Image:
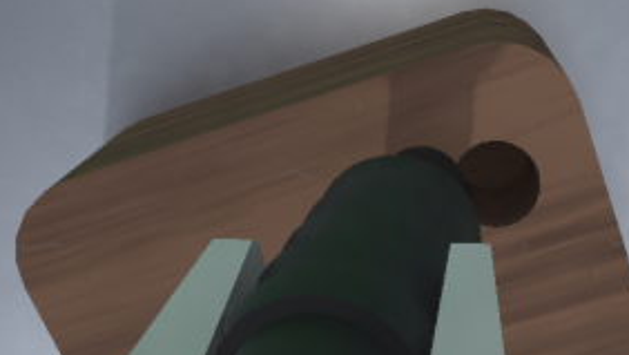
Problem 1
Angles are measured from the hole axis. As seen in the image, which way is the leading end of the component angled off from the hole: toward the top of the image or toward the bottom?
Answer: top

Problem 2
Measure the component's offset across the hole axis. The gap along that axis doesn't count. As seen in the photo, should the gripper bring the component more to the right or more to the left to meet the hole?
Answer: It should bring it more to the right.

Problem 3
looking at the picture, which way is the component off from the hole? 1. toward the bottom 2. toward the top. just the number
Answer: 2

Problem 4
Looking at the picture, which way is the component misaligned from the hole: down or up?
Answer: Up

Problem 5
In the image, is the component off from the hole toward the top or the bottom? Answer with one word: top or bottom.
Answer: top

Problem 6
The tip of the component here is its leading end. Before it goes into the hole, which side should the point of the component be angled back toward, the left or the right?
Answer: It should be angled back toward the left.

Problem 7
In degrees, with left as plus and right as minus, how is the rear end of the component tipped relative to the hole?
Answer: +7°

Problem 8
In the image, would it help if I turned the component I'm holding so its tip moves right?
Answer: No
